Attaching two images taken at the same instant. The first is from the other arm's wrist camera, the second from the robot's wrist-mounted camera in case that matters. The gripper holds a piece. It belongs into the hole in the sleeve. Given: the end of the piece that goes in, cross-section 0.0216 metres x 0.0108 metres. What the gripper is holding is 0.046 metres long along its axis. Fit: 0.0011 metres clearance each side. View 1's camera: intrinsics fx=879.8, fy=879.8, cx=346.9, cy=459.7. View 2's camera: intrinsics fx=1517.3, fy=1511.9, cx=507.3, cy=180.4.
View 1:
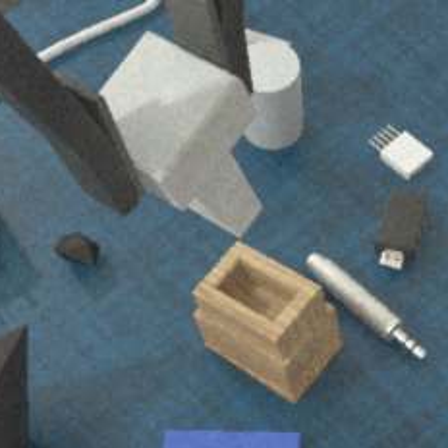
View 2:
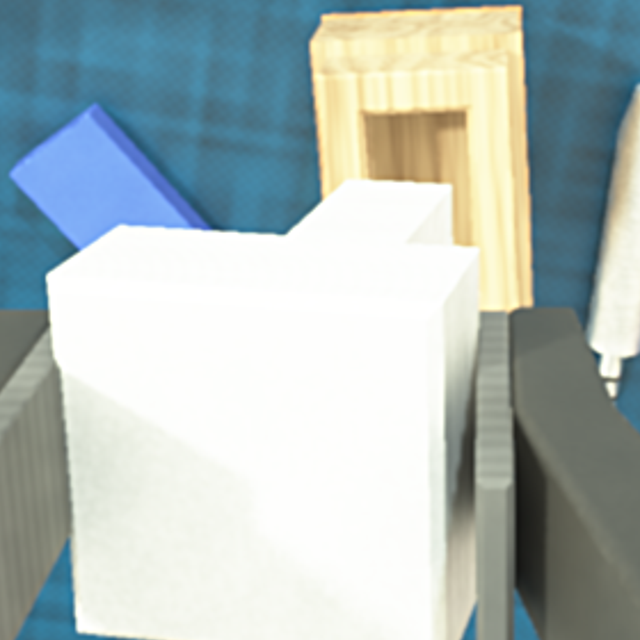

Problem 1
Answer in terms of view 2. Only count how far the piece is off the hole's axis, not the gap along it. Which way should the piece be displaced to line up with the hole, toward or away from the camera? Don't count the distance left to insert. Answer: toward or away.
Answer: away

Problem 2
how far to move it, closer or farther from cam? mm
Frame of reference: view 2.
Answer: farther, 3 mm

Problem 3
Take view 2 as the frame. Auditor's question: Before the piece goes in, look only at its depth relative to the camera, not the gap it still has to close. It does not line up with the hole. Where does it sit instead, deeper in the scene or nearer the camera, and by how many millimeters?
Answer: Nearer the camera, 3 mm

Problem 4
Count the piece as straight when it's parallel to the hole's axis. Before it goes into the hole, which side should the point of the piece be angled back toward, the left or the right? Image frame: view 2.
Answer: It should be angled back toward the left.

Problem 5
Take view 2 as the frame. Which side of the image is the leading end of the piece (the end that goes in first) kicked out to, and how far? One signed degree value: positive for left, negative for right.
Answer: -12°

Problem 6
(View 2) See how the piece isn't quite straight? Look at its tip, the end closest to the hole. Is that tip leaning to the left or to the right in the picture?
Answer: Right

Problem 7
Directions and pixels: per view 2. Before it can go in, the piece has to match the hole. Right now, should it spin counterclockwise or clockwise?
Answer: counterclockwise

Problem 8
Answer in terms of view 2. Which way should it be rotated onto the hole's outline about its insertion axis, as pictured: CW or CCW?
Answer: CCW

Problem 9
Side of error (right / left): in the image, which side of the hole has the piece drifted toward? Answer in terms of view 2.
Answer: Left

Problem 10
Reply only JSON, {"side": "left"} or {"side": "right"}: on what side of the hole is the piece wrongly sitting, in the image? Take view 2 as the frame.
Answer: {"side": "left"}

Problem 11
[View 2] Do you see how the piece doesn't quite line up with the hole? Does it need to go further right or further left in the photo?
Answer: It needs to go further right.
